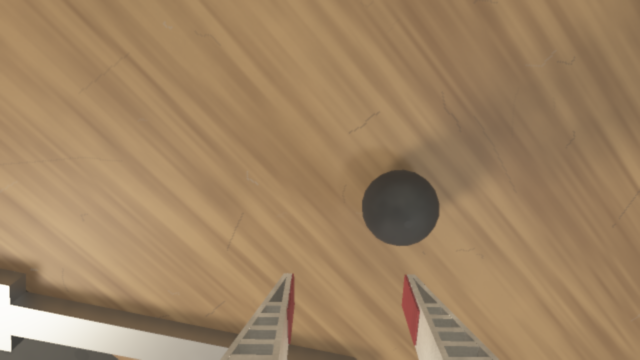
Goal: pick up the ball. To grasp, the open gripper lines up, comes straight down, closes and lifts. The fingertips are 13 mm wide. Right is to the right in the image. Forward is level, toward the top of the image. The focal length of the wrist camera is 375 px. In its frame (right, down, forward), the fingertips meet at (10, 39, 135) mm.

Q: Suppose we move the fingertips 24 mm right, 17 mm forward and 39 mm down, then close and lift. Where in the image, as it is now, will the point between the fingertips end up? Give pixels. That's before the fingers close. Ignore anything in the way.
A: (398, 203)

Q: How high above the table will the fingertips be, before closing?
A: 13 mm

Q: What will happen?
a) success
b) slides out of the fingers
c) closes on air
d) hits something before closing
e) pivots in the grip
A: a
